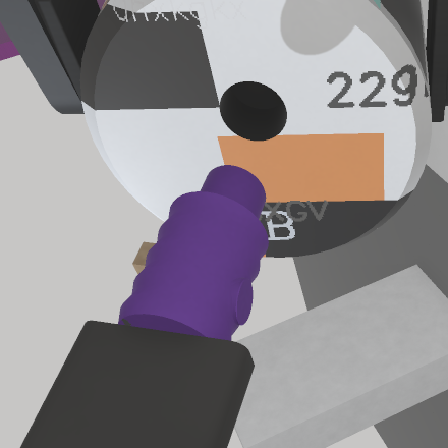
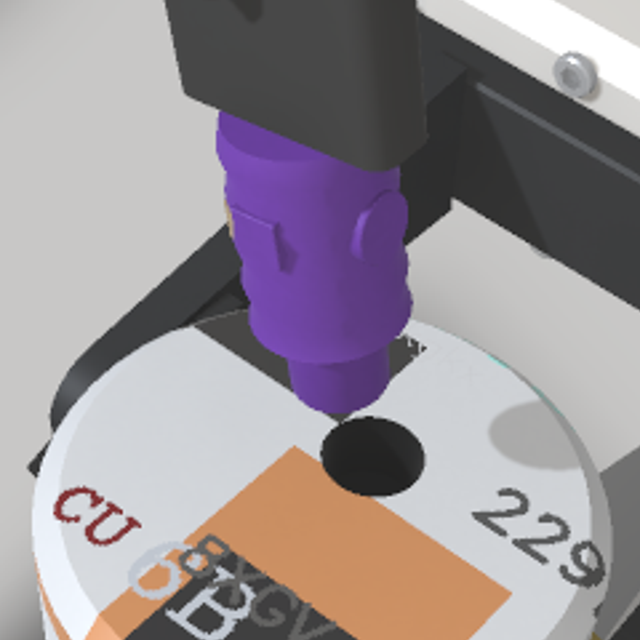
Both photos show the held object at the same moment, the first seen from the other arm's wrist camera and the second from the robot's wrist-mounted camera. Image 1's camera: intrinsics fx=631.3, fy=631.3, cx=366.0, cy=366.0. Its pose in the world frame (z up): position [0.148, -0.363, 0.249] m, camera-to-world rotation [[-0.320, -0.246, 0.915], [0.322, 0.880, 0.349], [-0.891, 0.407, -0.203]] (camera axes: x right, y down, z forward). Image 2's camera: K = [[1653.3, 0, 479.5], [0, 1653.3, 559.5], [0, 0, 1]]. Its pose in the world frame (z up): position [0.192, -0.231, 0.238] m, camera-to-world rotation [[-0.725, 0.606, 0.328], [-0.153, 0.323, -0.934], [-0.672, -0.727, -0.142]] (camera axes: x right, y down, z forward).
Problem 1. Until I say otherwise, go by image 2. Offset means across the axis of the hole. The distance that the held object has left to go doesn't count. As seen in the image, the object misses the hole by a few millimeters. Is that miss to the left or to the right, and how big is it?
To the left, 3.4 mm

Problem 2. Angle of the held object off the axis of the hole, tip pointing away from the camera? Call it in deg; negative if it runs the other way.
-4

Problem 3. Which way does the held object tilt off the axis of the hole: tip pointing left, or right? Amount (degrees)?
right, 10°

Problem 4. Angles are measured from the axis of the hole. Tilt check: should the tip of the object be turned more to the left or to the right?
left

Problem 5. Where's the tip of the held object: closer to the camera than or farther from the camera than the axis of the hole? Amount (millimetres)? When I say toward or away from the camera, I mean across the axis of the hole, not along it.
closer, 2.0 mm

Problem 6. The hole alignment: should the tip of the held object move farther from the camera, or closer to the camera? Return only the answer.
farther
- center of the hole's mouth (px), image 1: [253, 112]
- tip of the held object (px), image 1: [237, 188]
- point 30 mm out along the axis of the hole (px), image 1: [225, 274]
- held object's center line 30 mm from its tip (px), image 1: [155, 379]
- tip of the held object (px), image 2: [341, 381]
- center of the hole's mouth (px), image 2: [373, 456]
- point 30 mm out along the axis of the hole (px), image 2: [405, 194]
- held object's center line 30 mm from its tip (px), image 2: [294, 54]
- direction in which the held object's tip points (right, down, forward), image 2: [0.04, 0.66, 0.75]
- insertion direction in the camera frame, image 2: [-0.13, 0.59, 0.79]
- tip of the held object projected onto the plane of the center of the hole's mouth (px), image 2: [332, 469]
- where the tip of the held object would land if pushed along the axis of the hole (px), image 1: [246, 135]

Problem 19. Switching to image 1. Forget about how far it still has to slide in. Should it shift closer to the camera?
Yes

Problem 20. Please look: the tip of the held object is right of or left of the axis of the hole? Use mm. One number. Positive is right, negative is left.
-0.4
